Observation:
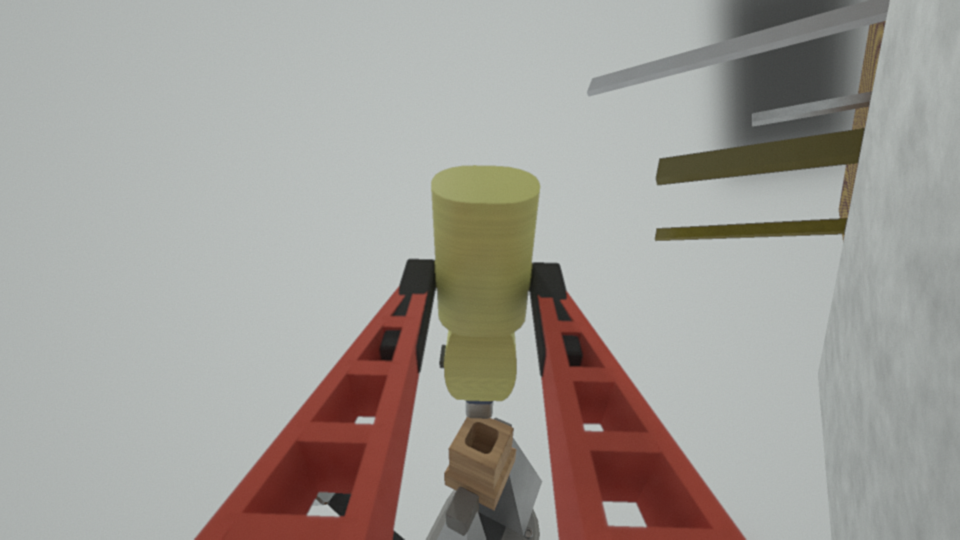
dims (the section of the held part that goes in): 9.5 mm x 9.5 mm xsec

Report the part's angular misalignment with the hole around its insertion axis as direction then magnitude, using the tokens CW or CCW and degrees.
CCW 24

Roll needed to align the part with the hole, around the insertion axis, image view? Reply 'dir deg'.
cw 24

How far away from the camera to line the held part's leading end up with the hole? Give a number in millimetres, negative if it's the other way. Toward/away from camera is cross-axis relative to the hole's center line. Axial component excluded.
-5.7

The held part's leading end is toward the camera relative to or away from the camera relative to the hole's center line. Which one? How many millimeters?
away, 5.7 mm

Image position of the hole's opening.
[482, 437]

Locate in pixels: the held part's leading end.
[479, 407]

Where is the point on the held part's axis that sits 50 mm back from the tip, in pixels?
[482, 298]

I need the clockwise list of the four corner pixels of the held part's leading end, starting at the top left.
[467, 396], [491, 397], [492, 419], [466, 418]

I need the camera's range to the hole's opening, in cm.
15.4 cm

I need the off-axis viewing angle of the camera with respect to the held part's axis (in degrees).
36°

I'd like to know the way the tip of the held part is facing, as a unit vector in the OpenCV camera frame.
[-0.02, 0.82, 0.57]

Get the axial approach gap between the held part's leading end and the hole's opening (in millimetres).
9.3 mm

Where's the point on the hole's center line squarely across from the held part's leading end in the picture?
[482, 421]

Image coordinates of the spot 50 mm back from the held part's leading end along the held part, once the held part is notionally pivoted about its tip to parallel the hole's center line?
[482, 298]

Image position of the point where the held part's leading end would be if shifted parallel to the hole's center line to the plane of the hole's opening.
[478, 422]
